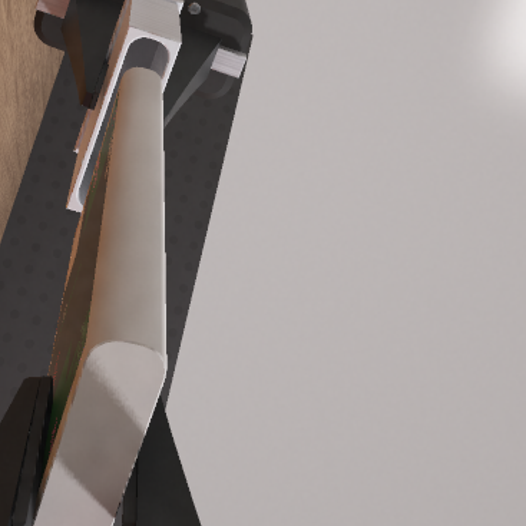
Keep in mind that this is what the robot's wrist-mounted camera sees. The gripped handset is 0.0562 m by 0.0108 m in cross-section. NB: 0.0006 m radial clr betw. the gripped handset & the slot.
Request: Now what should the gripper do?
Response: Twist the gripped handset 3° clockwise, as seen from its rear end. Then push it straight in.

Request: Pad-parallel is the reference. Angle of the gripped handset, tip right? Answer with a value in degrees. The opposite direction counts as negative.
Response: 0

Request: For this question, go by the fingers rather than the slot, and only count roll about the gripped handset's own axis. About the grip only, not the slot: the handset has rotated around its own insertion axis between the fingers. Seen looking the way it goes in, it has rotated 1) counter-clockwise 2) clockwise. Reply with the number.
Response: 2

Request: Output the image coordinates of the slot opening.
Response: (121, 128)

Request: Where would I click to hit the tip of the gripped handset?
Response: (117, 164)

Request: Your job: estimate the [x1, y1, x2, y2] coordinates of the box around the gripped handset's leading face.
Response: [74, 67, 162, 254]

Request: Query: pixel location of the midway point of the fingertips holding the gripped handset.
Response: (91, 388)

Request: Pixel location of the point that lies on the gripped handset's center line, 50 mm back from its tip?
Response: (105, 271)

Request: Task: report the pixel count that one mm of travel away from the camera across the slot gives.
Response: 3.1

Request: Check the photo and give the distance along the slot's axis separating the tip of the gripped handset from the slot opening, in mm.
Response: 24.8 mm

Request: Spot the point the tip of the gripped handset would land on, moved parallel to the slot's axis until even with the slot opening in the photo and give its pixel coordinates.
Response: (121, 127)
